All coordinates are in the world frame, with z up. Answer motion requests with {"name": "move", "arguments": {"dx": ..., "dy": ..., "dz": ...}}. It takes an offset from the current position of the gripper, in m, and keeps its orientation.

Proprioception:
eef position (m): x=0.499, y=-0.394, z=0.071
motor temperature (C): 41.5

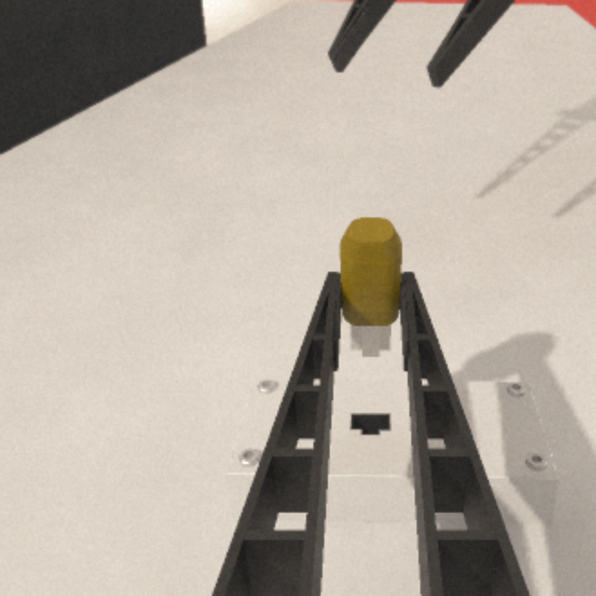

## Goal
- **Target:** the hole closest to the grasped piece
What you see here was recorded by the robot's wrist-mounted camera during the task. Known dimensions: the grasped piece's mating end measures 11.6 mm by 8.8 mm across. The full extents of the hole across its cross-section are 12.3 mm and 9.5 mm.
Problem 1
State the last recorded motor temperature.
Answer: 41.5 C
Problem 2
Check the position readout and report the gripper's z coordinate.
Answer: 0.071
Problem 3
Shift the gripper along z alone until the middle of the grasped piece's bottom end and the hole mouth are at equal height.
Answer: {"name": "move", "arguments": {"dx": 0.000, "dy": 0.000, "dz": -0.030}}
